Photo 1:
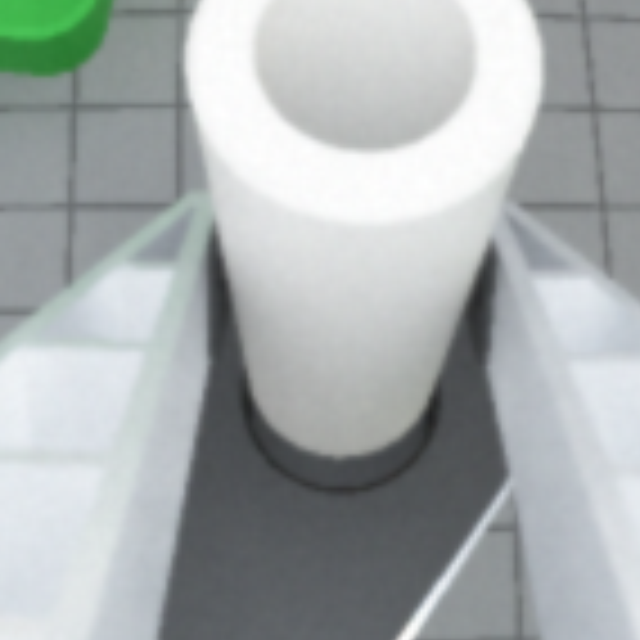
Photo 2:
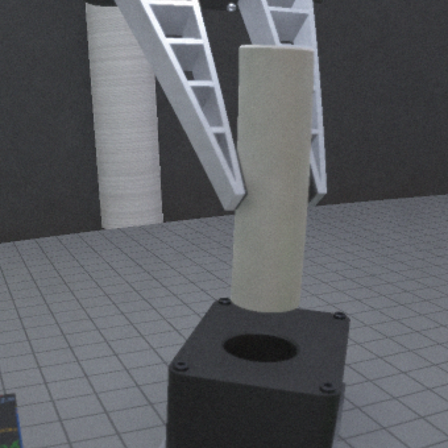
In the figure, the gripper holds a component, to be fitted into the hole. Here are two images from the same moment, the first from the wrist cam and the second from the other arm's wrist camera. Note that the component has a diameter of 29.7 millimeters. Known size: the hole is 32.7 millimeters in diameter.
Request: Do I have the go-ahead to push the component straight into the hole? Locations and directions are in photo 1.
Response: Yes. It's lined up and straight, so guide it straight in.
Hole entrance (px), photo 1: (341, 393)
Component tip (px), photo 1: (341, 364)
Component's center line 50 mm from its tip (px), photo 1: (349, 263)
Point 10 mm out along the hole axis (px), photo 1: (342, 380)
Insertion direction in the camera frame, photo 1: [0.06, 0.26, 0.97]
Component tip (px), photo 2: (265, 300)
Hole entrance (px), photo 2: (260, 345)
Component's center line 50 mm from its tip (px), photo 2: (272, 184)
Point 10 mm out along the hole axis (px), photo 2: (262, 324)
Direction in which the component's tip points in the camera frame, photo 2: [0.01, 0.93, 0.36]
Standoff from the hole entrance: 21.0 mm
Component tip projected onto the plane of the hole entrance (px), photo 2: (261, 345)
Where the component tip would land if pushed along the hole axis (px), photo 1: (339, 393)
